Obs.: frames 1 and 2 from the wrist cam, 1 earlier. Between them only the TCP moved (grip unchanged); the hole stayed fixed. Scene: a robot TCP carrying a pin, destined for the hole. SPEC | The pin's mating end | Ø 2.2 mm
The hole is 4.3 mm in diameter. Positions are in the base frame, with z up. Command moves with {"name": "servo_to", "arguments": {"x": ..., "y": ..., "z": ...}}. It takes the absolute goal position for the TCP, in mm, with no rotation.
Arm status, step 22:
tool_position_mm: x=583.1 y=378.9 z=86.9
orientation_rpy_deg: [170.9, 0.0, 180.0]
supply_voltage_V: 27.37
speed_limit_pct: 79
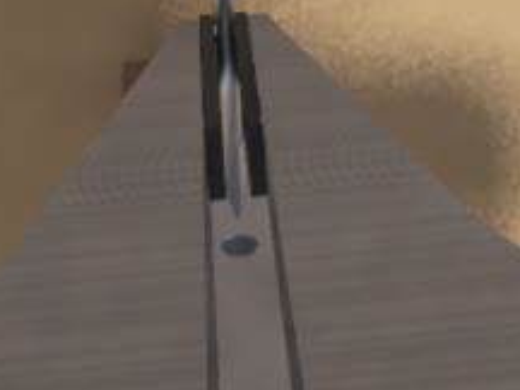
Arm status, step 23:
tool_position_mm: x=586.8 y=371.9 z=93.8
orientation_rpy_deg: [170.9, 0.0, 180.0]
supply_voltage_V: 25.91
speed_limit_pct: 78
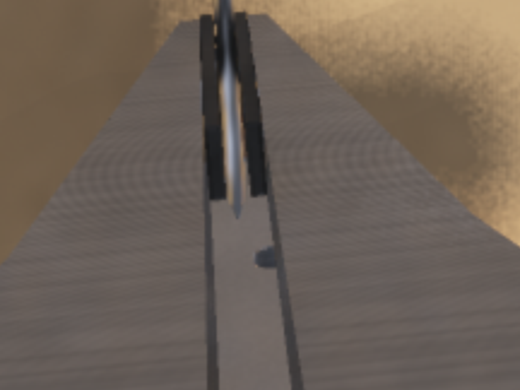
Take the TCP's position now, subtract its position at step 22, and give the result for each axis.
x=3.7 y=-7.0 z=6.9

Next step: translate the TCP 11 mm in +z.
{"name": "servo_to", "arguments": {"x": 586.8, "y": 371.9, "z": 104.8}}
